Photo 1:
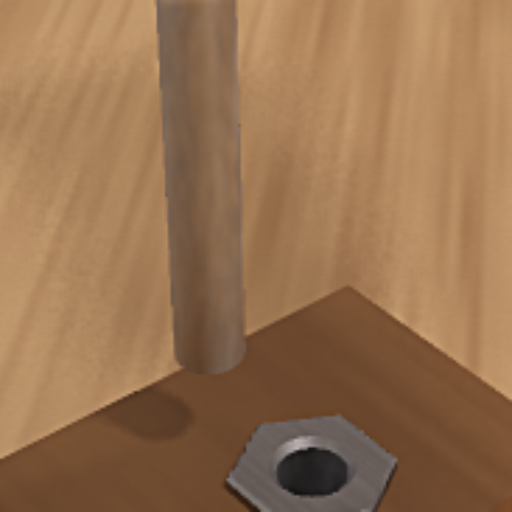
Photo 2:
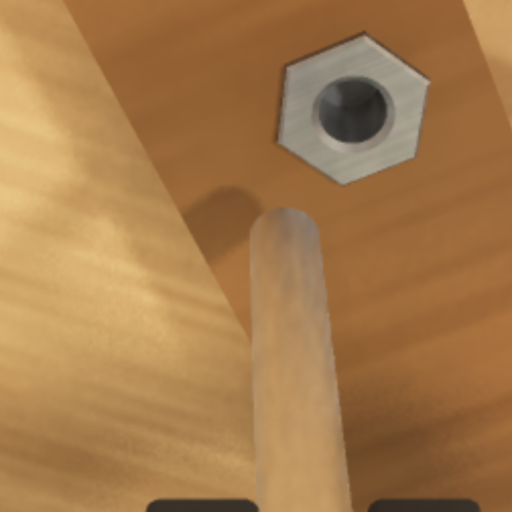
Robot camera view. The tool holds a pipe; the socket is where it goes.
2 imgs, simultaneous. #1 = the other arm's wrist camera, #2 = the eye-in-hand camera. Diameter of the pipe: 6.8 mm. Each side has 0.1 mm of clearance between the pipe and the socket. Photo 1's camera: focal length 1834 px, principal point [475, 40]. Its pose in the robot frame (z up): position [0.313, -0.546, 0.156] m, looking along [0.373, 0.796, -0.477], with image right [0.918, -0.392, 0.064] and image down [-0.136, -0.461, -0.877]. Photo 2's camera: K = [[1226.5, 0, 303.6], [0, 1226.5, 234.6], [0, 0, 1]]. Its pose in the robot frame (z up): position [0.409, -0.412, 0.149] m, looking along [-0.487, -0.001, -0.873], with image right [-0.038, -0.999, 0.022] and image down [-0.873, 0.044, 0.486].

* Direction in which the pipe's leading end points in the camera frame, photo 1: [-0.04, 0.86, 0.51]
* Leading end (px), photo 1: [209, 350]
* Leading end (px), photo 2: [284, 237]
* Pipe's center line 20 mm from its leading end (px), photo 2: [293, 360]
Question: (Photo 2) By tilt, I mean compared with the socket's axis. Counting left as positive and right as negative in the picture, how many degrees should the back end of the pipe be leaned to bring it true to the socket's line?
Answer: 2°
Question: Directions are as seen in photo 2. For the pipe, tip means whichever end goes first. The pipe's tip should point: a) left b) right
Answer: b
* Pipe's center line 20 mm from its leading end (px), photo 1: [203, 179]
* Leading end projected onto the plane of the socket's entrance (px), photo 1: [210, 435]
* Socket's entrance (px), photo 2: [353, 115]
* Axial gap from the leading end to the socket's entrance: 10 mm
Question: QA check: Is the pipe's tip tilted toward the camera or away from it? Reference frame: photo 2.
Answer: The tip is tilted 2° toward the camera.
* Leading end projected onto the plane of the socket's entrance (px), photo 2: [283, 189]
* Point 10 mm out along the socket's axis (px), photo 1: [315, 384]
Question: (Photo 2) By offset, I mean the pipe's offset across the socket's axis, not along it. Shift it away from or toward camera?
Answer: Toward
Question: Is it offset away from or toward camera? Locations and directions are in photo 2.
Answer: Away
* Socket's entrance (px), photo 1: [312, 466]
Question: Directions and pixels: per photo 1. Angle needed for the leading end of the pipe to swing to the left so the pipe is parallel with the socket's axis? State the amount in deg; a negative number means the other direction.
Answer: 1
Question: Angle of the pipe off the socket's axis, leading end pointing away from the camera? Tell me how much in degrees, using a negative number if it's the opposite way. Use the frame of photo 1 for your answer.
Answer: 2
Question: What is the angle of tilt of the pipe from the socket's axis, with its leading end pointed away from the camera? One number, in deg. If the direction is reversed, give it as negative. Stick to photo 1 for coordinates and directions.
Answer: 2
